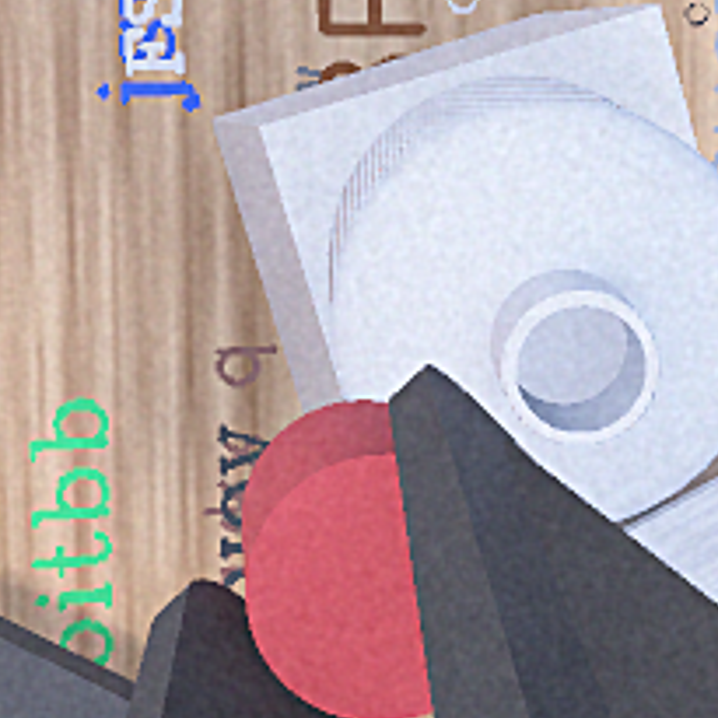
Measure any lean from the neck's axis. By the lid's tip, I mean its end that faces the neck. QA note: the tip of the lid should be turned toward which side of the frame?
Right
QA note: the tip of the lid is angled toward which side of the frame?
Left
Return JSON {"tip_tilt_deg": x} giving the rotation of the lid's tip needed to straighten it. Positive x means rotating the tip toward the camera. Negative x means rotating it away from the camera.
{"tip_tilt_deg": 2}
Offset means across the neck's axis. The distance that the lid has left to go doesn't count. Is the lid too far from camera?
Yes
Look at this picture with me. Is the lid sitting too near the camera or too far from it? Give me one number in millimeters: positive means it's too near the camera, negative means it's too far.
-4 mm
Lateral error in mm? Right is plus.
-22 mm
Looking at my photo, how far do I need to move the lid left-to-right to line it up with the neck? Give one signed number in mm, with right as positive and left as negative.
+22 mm
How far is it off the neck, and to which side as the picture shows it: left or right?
22 mm to the left
